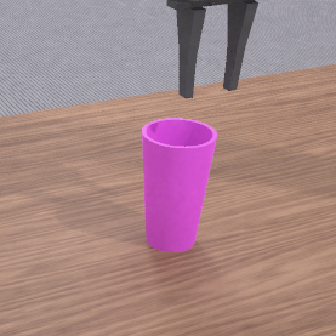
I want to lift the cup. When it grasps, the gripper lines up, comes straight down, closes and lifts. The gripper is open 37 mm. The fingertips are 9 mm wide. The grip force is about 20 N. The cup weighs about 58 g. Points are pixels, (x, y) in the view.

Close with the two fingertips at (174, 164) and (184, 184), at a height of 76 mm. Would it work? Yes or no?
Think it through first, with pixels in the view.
Way in: clear.
The fingers overlap it by 30 mm from their tips.
Width at the pads: 4 mm
Once gripped, the pads press on it about 5° from head-on.
Weight: about 58 g
Center of mass: (174, 189), 29 mm horizontally from the middle of where it's gripped
The pads can hold that.
Answer: Yes
